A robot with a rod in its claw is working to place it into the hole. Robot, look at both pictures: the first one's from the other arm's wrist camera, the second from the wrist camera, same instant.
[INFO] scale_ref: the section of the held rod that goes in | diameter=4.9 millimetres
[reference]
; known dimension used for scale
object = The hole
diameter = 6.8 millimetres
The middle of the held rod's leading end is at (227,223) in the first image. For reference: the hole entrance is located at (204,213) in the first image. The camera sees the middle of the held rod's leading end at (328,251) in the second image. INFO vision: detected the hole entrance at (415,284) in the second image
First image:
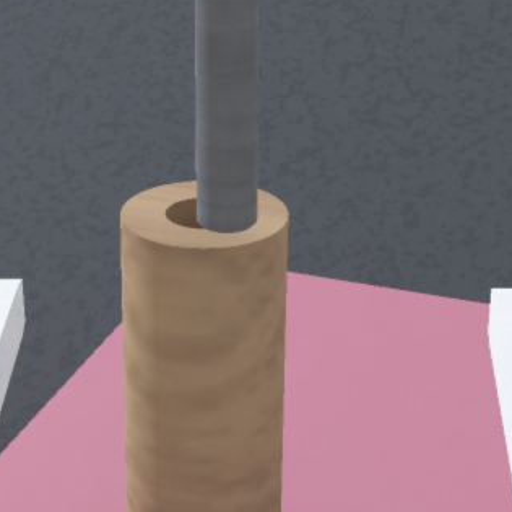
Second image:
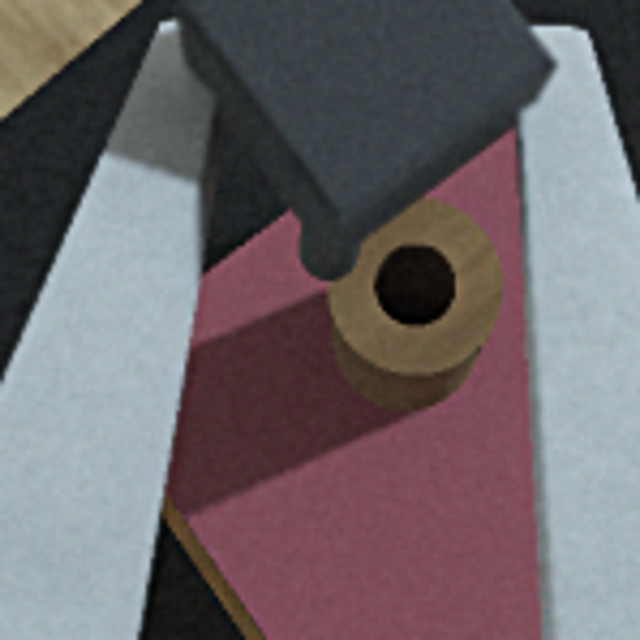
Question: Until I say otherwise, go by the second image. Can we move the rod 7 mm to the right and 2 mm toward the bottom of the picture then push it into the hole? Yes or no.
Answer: No. Swing the rod's rear end 2.3 degrees to the left, pivoting on its leading end. Then make that move, and slide it straight in.
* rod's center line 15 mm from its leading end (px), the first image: (226,44)
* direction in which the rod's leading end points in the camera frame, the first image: [0.00, 0.94, 0.35]
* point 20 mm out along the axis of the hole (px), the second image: (423,243)
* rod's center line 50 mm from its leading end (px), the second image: (351,120)
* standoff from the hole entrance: 2 mm
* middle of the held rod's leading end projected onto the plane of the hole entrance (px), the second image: (329,255)
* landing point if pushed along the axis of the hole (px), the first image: (226,248)
